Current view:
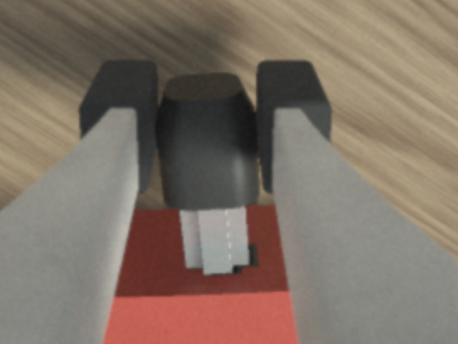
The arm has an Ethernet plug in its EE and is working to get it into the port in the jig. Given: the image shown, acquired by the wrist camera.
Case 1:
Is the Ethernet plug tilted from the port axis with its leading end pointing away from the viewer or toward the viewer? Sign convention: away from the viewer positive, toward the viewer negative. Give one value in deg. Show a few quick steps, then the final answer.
If it were straight, the Ethernet plug would be seen about 57° from end-on
It's seen about 54° from end-on
Its rear end leans 57 - 54 = 3° toward the viewer, so its leading end points away from the viewer
Answer: +3
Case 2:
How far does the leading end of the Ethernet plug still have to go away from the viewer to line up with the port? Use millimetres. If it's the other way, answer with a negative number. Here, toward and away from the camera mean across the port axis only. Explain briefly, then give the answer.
Leading end at [217, 256], port at [222, 256]
Gap along the axis ≈ 2.5 mm
Pushed straight in, it lands at [218, 267]
Its miss has a component of 11.0 px toward the viewer
Scale that way ≈ 2.79 px/mm
Offset = 11.0 / 2.79 = 3.9 mm
Answer: +3.9
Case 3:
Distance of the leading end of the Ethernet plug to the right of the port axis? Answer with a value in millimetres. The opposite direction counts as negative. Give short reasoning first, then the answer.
Leading end at [217, 256], port at [222, 256]
Gap along the axis ≈ 2.5 mm
Pushed straight in, it lands at [218, 267]
Its miss has a component of 5.1 px to the left
Scale that way ≈ 5.17 px/mm
Offset = 5.1 / 5.17 = 1.0 mm
Answer: -1.0
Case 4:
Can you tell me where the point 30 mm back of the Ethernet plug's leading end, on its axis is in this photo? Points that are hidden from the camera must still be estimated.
[205, 115]
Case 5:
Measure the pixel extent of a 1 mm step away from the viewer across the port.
2.7
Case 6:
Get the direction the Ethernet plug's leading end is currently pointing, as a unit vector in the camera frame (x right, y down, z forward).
[0.07, 0.93, 0.36]
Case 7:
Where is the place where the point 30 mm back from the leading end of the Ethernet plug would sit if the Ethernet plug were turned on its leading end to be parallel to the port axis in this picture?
[211, 110]
